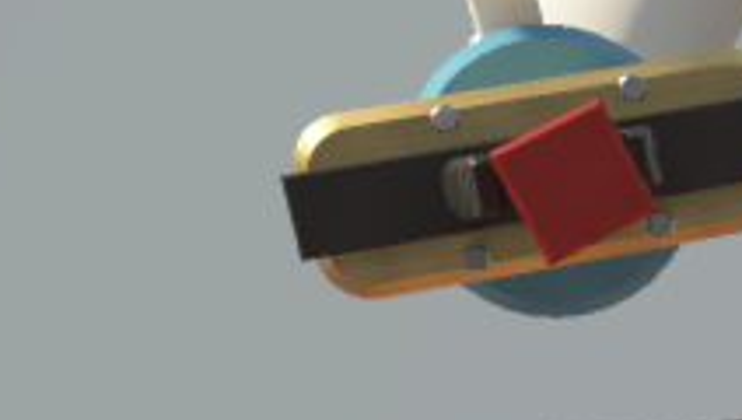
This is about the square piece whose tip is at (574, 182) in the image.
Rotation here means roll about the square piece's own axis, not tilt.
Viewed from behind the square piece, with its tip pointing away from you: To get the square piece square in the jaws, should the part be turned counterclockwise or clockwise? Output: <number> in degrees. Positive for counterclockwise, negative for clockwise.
+17

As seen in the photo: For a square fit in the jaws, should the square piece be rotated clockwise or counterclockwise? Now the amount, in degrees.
Clockwise, 17°

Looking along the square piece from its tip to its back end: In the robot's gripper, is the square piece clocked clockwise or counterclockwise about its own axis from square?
Counterclockwise

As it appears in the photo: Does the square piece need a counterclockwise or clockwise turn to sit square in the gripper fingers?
Clockwise
